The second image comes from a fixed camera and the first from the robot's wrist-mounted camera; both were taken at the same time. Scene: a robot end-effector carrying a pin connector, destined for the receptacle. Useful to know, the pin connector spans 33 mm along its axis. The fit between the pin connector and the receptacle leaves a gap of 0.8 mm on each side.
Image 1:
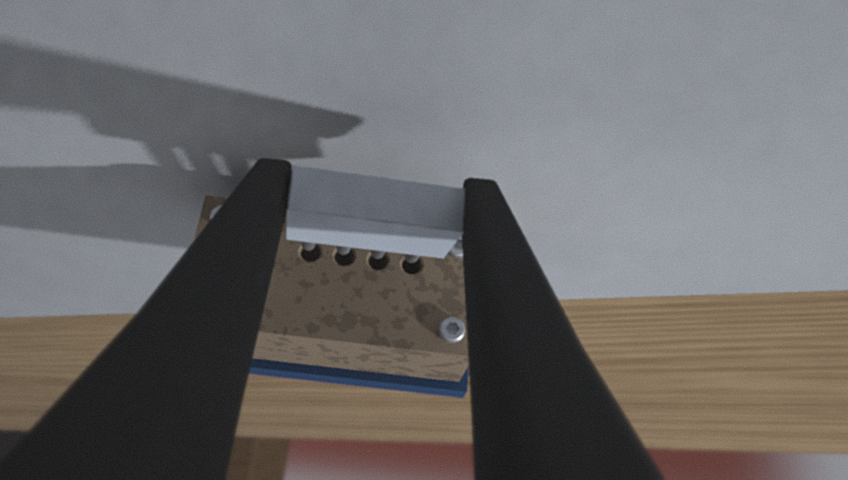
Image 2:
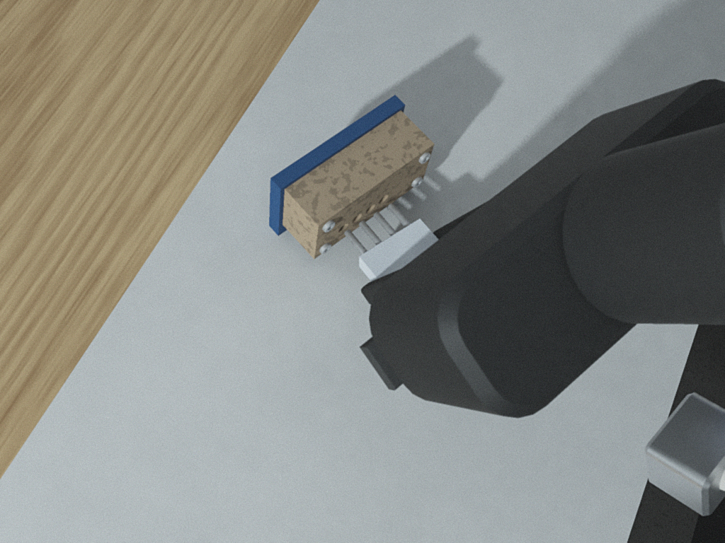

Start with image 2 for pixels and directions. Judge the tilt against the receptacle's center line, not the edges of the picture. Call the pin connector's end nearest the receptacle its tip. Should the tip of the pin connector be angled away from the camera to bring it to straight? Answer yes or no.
no

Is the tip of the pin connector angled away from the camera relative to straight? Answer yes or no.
yes

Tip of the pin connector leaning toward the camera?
No

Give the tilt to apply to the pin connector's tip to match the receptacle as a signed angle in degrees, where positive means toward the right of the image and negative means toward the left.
-2°

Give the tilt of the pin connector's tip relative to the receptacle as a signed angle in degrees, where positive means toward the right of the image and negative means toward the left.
+2°

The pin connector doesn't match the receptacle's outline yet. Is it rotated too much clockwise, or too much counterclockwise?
It's rotated too much counterclockwise.

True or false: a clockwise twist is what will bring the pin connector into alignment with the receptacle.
True

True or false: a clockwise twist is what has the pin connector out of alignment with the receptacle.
False
